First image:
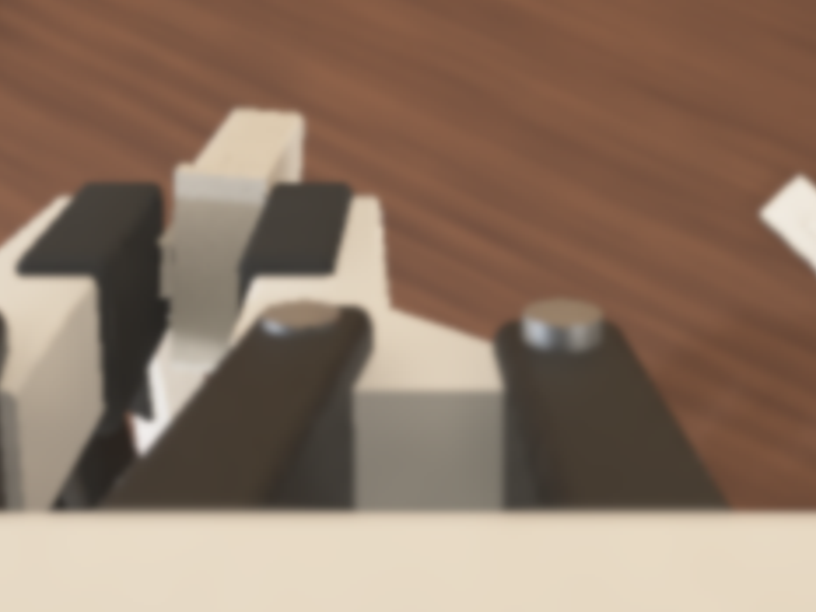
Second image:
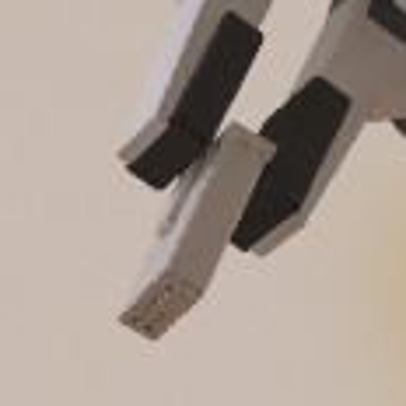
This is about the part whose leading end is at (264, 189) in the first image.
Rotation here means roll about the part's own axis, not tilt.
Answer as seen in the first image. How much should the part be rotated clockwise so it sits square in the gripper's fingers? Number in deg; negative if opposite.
-5

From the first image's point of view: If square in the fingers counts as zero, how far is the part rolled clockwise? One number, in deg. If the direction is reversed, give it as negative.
5

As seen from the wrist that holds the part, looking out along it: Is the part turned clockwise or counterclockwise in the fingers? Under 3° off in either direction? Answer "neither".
Clockwise

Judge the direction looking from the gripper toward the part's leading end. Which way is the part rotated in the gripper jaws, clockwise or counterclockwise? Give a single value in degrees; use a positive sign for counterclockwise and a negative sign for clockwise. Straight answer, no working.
-5

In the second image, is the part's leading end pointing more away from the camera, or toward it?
Toward
